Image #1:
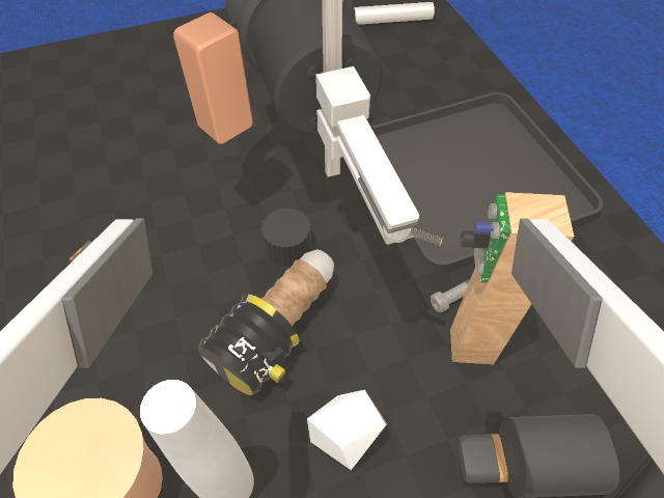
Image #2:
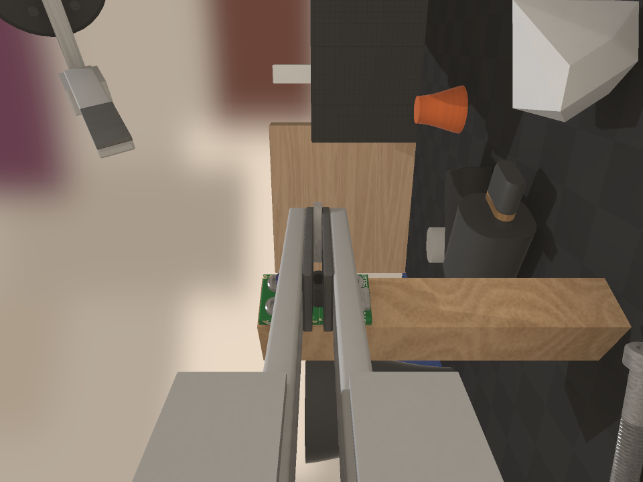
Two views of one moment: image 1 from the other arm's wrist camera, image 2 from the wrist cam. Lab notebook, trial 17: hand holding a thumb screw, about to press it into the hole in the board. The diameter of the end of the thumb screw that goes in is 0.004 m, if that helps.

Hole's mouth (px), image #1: (461, 238)
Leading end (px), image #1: (441, 242)
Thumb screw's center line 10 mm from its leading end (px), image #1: (420, 234)
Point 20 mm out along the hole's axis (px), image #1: (416, 236)
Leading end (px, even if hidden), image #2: (317, 255)
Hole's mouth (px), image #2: (318, 279)
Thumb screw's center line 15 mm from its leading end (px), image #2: (317, 238)
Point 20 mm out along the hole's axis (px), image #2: (318, 239)
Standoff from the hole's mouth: 9.1 mm
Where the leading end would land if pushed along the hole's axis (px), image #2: (317, 272)
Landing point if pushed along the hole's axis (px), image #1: (462, 243)
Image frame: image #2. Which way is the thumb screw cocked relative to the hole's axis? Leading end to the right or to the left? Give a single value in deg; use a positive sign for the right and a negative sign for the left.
0
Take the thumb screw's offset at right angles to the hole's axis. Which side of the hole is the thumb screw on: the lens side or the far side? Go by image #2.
the far side
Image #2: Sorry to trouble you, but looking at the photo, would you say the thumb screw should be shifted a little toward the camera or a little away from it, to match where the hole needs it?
toward
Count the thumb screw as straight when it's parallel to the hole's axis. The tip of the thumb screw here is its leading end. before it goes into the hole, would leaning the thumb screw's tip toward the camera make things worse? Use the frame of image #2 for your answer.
no
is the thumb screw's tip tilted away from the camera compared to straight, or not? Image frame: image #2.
yes
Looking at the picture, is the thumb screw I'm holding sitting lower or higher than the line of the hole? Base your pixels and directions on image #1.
lower
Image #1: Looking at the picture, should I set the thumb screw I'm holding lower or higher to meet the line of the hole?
higher
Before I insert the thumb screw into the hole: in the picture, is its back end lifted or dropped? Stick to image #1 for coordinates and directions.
Lifted
